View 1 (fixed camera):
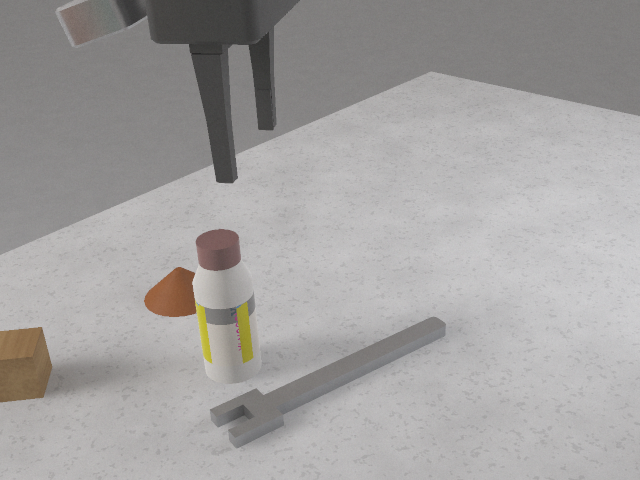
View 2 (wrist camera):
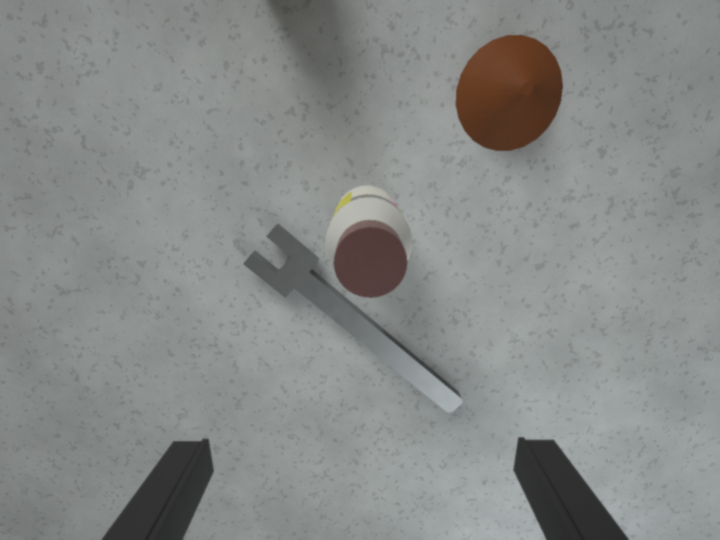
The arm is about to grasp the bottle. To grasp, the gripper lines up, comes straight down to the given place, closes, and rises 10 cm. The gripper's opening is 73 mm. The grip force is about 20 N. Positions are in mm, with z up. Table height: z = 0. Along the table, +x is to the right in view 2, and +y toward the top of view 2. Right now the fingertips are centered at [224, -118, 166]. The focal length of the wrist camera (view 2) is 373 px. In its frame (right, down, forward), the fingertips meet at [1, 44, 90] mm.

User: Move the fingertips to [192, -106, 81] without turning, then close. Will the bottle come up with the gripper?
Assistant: No.
